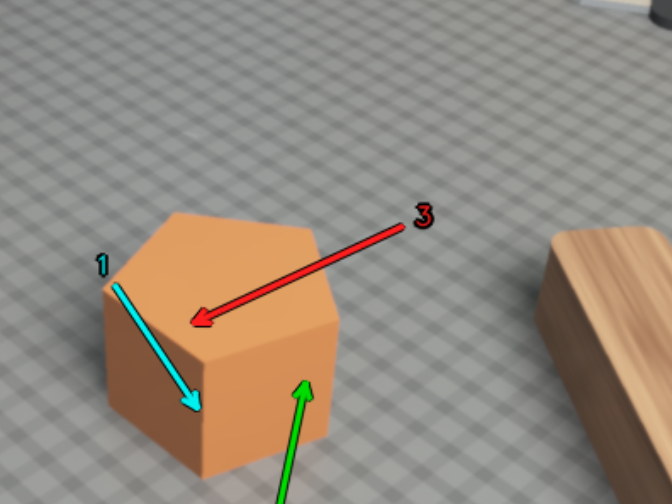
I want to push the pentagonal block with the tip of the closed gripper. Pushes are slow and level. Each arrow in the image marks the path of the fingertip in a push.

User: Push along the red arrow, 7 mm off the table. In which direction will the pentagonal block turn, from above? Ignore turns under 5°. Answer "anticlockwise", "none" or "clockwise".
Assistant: anticlockwise
